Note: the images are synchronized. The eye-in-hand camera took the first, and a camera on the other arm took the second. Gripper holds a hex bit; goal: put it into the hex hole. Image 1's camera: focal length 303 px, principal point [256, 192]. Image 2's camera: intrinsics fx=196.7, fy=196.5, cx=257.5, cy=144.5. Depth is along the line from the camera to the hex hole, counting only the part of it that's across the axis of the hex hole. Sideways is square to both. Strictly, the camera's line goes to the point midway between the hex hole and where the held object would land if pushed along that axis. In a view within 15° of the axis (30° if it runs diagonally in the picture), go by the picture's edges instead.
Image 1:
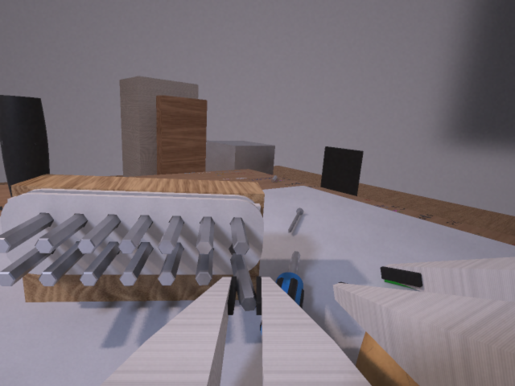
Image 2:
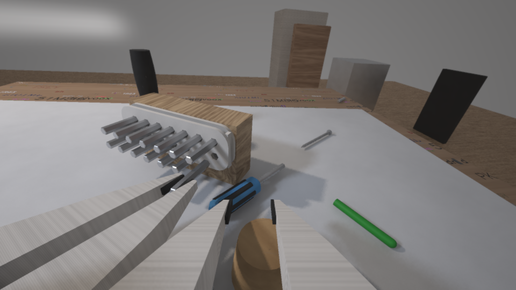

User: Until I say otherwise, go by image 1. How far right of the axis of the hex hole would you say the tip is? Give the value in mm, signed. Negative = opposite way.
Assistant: 0

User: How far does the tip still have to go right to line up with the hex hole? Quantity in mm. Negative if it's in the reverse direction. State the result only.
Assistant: 0
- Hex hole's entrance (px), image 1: [235, 249]
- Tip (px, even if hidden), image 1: [237, 258]
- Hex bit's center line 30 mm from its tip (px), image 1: [246, 293]
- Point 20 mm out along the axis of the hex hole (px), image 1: [238, 268]
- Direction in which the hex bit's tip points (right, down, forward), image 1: [-0.17, -0.22, 0.96]
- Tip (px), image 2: [206, 162]
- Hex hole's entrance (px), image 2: [214, 156]
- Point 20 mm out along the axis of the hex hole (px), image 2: [199, 169]
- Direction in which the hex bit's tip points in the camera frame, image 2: [0.35, -0.44, 0.83]
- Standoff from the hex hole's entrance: 11 mm
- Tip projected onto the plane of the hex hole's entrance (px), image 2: [214, 156]
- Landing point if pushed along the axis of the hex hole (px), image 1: [235, 249]

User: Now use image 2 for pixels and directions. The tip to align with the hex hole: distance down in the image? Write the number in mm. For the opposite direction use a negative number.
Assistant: 0
